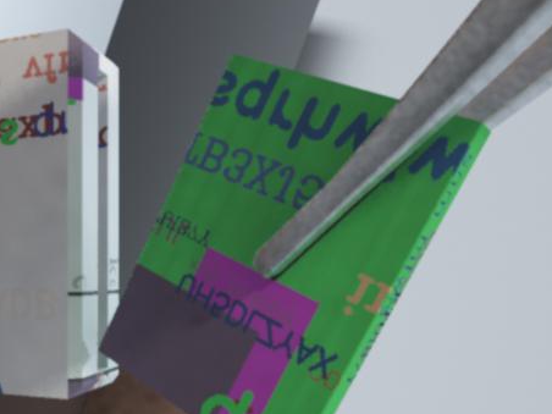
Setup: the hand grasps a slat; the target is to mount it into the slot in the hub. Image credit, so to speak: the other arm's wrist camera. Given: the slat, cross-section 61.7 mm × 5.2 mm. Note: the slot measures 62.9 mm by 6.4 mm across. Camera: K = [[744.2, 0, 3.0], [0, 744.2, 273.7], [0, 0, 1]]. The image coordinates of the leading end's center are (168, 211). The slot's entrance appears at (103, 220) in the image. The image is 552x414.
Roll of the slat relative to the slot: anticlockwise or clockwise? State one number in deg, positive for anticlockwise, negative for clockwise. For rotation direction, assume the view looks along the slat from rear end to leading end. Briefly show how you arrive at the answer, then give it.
Across its leading end, its midline runs from (104, 350) to (239, 57)
Matched to the slot, that would run from (108, 350) to (236, 55)
So it's rolled about 2° clockwise
So: -2

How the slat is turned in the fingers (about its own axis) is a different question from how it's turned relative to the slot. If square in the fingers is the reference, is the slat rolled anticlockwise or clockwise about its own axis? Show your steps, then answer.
Across its leading end, its midline runs from (104, 350) to (239, 57)
Square in the fingers, that would run from (108, 350) to (236, 55)
So it's rolled about 2° clockwise
So: clockwise

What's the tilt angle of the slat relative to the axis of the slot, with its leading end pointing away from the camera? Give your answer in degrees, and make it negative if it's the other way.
23

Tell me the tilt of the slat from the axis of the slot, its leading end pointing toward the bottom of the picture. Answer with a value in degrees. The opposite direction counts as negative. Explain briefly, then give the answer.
Leading end at (168, 211)
30 mm back along its center line: (303, 277)
If it were straight, that would be at (337, 204)
The difference has a component of 69.4 px toward the bottom of the picture
At about 5.83 px/mm, that's 69.4 / 5.83 = 11.9 mm
Its rear end leans asin(11.9 / 30) = 23° that way, so its leading end points toward the top of the picture
So: -23

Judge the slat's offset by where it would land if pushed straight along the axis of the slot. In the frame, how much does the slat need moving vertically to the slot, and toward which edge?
1.4 mm, toward the bottom edge

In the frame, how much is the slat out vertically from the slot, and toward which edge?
1.4 mm, toward the top edge

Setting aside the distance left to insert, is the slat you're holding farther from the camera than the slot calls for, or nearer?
Nearer

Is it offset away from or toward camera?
Toward

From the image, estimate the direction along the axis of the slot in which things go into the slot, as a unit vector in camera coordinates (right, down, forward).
[-0.89, 0.00, 0.46]

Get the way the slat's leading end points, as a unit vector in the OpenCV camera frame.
[-0.60, -0.42, 0.68]

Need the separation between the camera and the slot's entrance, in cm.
15.9 cm

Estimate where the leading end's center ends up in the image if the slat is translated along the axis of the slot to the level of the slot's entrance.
(93, 214)
